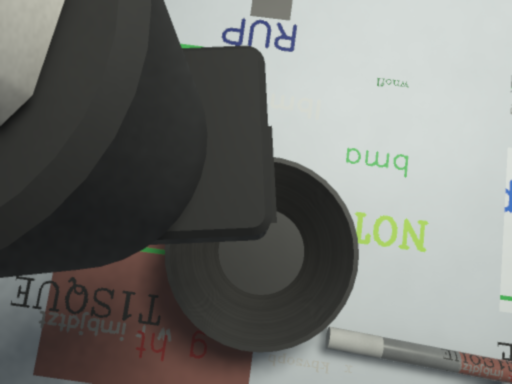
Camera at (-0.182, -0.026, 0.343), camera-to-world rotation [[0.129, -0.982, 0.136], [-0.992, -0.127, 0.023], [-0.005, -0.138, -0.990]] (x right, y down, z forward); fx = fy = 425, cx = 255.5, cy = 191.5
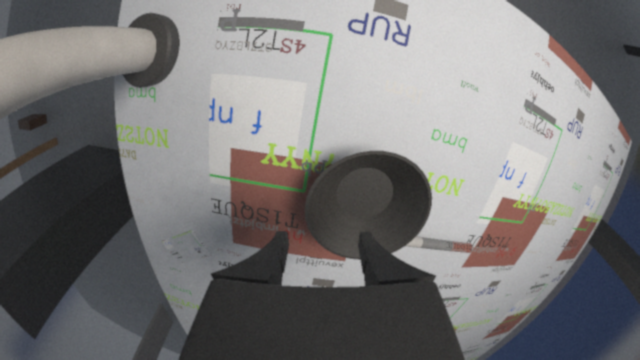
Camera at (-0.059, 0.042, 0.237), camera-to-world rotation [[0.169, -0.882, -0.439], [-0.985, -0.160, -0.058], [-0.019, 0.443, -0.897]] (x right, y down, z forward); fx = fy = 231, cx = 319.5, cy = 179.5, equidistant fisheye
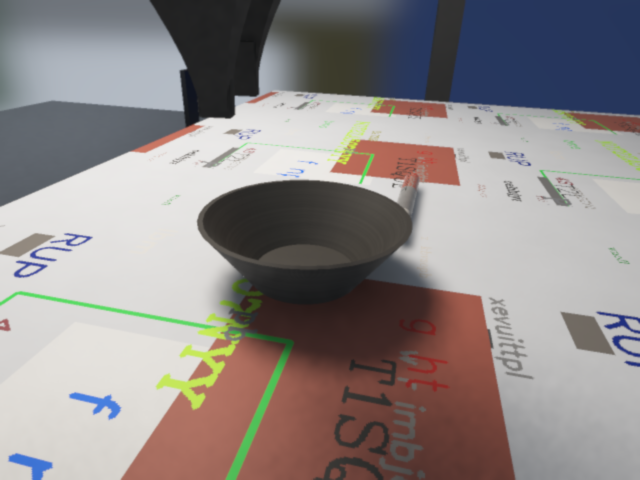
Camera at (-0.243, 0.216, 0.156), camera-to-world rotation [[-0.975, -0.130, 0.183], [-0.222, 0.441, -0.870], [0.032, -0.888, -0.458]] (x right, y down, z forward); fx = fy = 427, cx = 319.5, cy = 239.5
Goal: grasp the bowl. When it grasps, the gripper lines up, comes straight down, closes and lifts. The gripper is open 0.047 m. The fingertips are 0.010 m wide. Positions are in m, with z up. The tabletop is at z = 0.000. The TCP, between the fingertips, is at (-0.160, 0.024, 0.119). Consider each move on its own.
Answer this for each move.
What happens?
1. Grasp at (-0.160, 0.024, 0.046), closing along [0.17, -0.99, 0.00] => The fingers miss it, and close on air.
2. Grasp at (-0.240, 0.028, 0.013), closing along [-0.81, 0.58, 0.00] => A finger hits the bowl on the way in.
